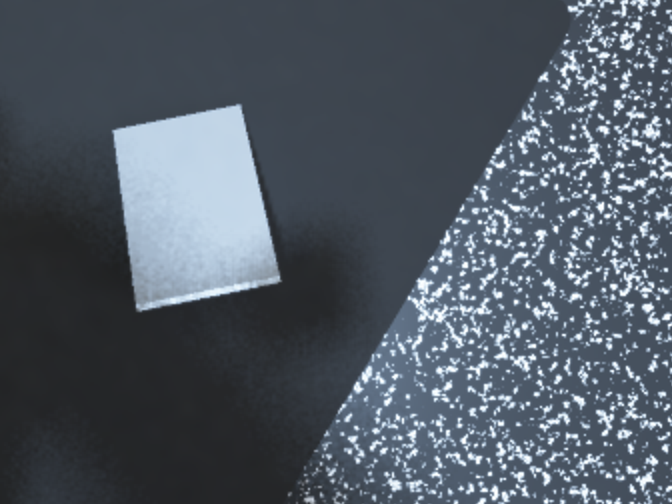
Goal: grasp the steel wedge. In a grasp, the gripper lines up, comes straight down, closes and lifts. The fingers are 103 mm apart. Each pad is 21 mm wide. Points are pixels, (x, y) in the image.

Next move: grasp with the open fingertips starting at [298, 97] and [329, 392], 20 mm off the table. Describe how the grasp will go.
The fingers miss it, and close on air.
